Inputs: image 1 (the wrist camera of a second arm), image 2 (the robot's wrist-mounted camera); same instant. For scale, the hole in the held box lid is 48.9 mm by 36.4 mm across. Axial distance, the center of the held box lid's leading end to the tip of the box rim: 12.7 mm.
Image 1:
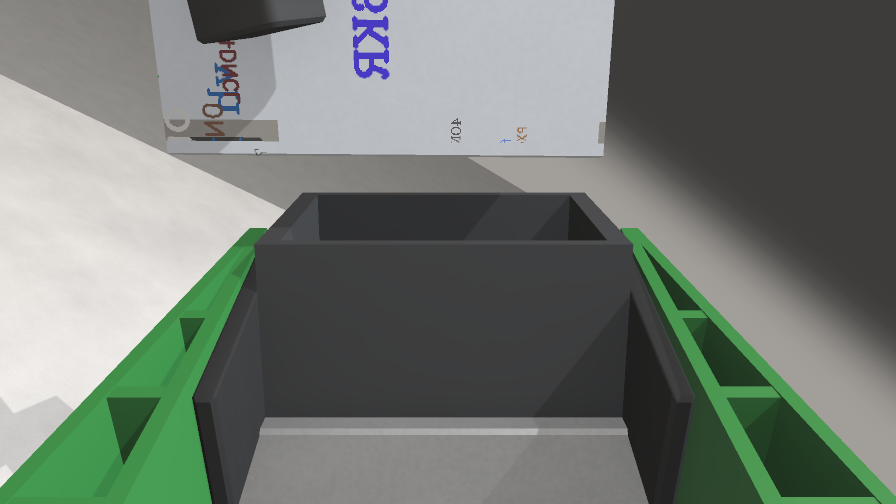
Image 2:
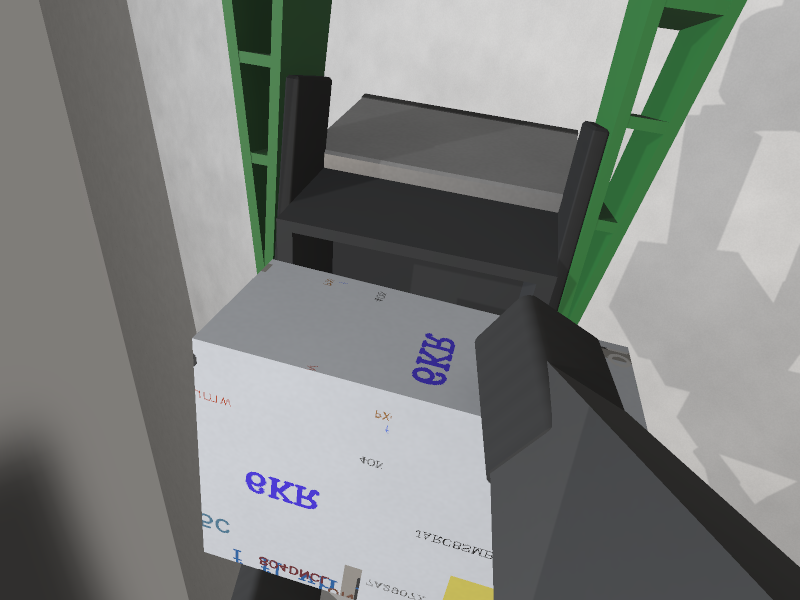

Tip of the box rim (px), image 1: [443, 214]
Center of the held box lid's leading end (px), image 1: [397, 123]
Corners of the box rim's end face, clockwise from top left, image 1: [302, 192], [584, 192], [633, 244], [254, 244]
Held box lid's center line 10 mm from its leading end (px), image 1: [396, 54]
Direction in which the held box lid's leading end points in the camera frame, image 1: [0.00, 0.94, 0.35]
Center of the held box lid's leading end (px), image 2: [420, 404]
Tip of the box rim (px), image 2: [401, 329]
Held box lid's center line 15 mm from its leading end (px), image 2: [400, 471]
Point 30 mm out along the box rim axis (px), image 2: [351, 458]
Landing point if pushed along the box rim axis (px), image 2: [434, 356]
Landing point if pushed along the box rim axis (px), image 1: [399, 208]
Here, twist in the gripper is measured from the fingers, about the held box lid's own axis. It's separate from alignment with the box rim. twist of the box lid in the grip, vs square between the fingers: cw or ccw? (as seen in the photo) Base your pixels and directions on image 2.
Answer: ccw
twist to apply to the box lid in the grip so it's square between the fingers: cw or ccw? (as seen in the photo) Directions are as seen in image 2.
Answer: cw
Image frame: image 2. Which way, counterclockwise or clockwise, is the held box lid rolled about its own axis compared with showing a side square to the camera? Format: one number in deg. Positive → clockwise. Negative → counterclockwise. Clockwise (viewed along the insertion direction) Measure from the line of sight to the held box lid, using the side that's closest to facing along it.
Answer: -3.1
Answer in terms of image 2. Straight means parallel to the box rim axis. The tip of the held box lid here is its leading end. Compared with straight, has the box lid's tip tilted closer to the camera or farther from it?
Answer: Farther from the camera.
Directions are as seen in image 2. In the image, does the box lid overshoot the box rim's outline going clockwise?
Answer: Yes.
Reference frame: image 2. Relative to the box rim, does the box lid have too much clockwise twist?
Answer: Yes.
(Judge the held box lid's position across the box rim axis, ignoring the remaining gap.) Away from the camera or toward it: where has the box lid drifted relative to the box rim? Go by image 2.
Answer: Away from it
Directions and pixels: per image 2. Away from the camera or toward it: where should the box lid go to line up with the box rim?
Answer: Toward it
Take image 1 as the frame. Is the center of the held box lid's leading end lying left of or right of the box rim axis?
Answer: Left
